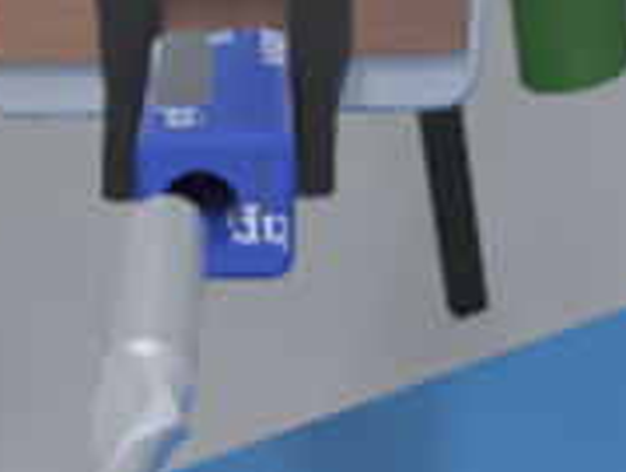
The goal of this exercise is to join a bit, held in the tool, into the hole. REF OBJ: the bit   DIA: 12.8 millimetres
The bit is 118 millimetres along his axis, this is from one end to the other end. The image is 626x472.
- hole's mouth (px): (200, 211)
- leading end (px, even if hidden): (167, 233)
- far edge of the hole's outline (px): (196, 251)
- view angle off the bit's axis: 21°
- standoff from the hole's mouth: 2.5 cm
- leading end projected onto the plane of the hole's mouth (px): (173, 179)
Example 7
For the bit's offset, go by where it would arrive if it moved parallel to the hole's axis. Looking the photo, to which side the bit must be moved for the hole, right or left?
Right
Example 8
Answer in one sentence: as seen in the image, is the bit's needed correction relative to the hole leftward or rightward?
Its needed correction is rightward.
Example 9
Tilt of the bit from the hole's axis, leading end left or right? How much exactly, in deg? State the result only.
right, 1°
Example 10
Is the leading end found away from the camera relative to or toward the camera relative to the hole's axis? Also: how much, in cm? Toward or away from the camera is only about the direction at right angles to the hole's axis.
toward, 0.5 cm
